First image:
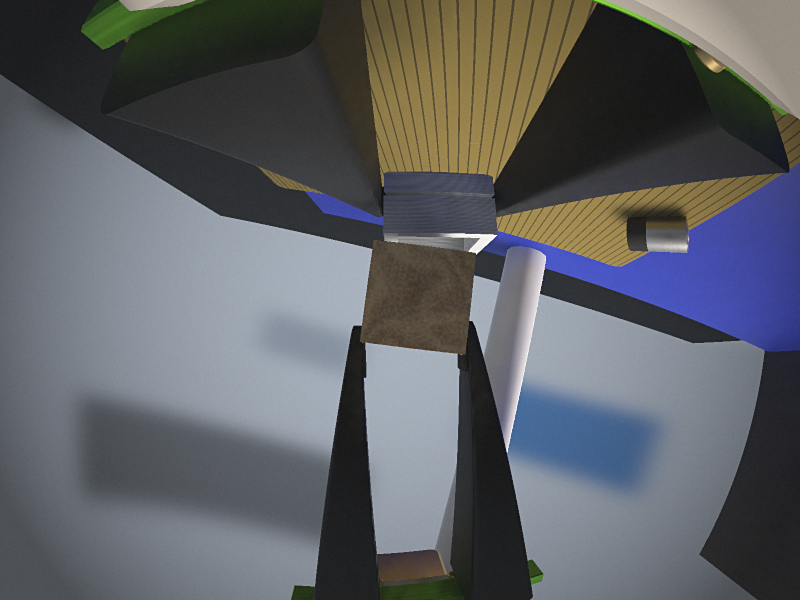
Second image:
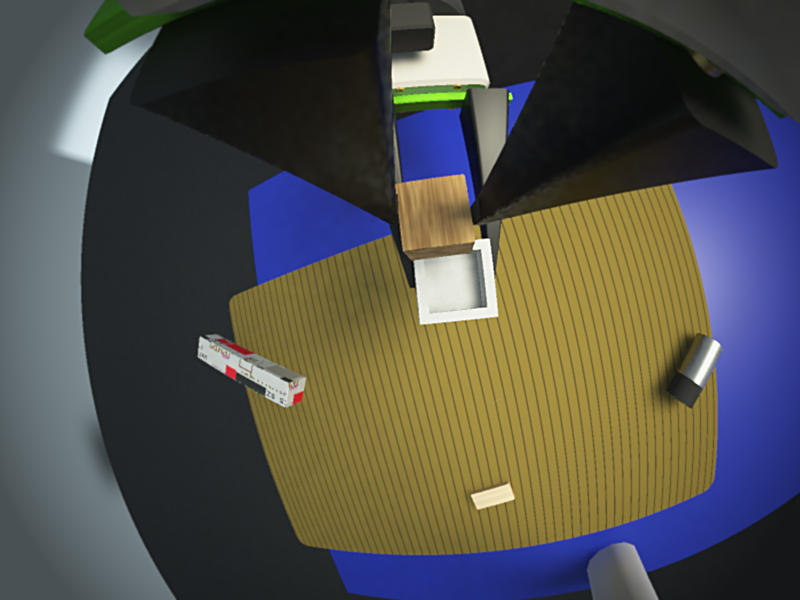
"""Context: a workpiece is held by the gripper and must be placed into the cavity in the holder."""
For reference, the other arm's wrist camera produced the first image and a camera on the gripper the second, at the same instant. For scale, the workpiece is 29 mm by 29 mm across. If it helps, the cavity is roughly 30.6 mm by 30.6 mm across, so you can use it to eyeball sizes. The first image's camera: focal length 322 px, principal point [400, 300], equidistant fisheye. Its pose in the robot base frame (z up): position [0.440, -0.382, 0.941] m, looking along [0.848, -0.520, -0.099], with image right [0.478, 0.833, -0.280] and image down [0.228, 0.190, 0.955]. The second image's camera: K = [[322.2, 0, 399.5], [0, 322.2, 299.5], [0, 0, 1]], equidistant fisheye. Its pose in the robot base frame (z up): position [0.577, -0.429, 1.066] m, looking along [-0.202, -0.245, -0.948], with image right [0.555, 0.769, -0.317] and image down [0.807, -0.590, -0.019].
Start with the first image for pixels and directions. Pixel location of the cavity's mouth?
[435, 246]
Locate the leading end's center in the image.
[422, 256]
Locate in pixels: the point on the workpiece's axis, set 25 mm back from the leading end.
[412, 334]
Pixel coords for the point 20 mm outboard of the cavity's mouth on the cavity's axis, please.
[436, 295]
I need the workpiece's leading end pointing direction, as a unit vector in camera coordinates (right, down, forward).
[0.12, -0.99, 0.08]
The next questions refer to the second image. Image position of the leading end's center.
[437, 227]
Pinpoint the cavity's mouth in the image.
[455, 280]
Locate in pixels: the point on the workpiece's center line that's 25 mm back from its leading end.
[434, 213]
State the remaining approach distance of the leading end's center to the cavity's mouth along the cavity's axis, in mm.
9.8 mm
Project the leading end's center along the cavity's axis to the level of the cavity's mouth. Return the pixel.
[436, 232]
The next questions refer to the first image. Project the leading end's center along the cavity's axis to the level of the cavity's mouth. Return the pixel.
[421, 228]
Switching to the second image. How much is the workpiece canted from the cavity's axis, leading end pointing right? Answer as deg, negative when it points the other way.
7.2
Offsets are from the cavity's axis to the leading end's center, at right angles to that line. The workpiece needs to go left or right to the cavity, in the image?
Right
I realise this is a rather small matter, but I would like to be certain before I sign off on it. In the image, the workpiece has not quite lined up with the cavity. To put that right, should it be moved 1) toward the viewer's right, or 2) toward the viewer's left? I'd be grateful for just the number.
1
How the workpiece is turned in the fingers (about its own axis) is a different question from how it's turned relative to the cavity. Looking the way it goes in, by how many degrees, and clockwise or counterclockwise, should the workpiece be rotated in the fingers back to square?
It should be rotated 6.5° clockwise back to square.
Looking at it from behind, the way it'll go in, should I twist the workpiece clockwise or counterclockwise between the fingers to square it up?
clockwise
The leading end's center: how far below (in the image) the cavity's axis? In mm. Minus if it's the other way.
-25.1
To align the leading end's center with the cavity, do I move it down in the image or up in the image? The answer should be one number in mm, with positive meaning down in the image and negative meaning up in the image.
25.1
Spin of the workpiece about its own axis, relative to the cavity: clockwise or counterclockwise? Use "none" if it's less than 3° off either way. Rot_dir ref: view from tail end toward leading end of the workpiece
none
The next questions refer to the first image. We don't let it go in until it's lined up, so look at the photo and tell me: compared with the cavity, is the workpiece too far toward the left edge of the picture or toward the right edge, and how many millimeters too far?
Toward the left edge, 4.8 mm
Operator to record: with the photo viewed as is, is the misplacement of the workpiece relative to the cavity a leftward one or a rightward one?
Leftward
